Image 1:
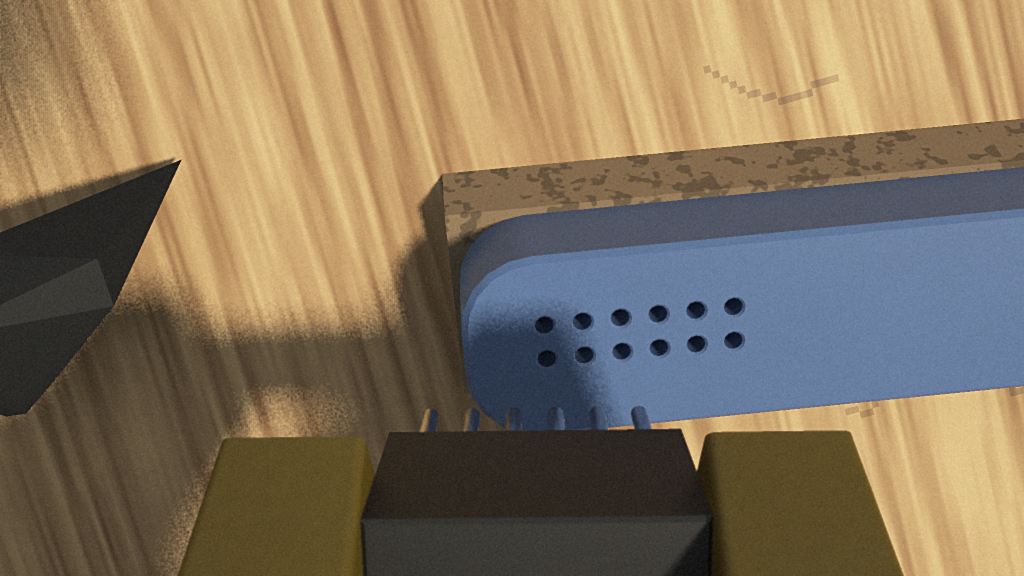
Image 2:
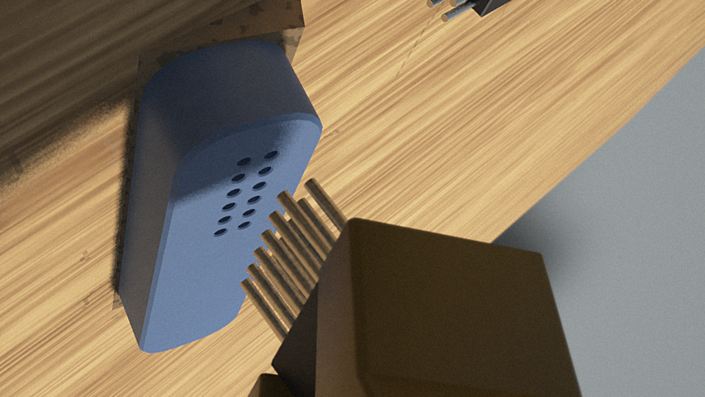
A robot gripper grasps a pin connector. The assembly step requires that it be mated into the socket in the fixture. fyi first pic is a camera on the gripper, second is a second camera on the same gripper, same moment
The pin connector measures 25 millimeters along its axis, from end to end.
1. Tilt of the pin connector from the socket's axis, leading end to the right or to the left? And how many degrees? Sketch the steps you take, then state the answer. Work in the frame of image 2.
Leading end at x=274, y=235
10 mm back along its center line: x=329, y=307
If it were straight, that would be at x=313, y=317
The difference has a component of 18.4 px to the right
At about 9.69 px/mm, that's 18.4 / 9.69 = 1.9 mm
Its back end leans asin(1.9 / 10) = 11° that way, so its leading end points to the left
So: 11° left
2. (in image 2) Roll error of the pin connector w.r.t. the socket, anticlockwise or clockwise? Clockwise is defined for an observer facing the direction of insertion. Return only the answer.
Clockwise
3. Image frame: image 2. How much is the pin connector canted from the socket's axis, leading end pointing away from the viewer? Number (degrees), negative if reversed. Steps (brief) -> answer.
If it were straight, the pin connector would be seen about 70° from end-on
It's seen about 71° from end-on
Its back end leans 71 - 70 = 1° away from the viewer, so its leading end points toward the viewer
So: -1
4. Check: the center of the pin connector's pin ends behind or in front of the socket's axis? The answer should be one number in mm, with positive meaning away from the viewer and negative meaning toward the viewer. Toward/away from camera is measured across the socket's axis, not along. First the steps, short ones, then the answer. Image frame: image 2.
Image 2: leading end at x=274, y=235, socket at x=244, y=196
Image 1: leading end at x=535, y=434, socket at x=639, y=333
Let g be the gap along the axis, d the offset away from image 2's camera, and s the offset to the right in image 2
s ≈ 1.3 mm
In image 2 it looks 5.1 mm out along the axis: 0.91 g + 0.41 d = 5.1
In image 1 it looks -11.2 mm across the axis (right is positive): 0.99 d - 0.11 s = -11.2
Solving: g = 10.6 mm, d = -11.2 mm
So: -11.2
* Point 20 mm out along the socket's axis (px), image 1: x=683, y=450
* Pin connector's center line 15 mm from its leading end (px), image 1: x=536, y=511
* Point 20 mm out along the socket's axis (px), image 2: x=310, y=338
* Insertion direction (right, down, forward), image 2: [-0.44, -0.83, 0.35]
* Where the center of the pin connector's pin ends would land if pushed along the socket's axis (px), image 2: x=236, y=155
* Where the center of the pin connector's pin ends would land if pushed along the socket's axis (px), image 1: x=526, y=374
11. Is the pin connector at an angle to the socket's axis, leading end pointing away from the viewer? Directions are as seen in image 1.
Yes
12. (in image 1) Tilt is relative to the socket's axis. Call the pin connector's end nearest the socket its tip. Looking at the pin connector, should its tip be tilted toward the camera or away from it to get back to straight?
toward
